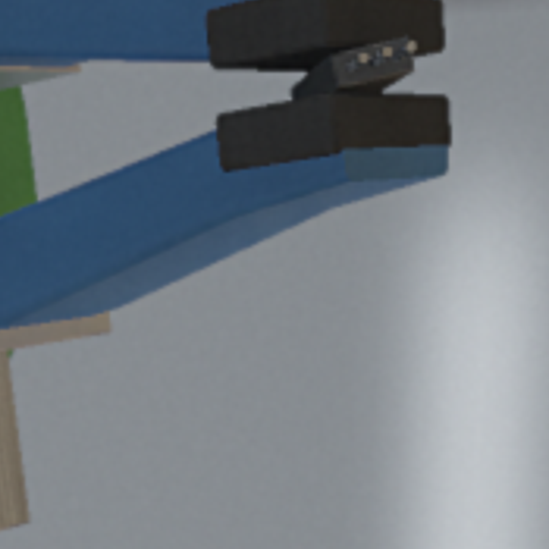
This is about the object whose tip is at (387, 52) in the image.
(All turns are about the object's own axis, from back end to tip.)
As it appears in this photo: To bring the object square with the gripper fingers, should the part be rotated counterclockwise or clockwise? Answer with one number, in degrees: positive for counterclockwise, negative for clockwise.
-6

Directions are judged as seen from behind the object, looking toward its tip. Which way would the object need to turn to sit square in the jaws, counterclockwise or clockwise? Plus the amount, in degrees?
counterclockwise, 6 degrees

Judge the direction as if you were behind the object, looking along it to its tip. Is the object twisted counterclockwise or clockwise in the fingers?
clockwise

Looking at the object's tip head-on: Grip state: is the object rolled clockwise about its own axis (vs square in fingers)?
no
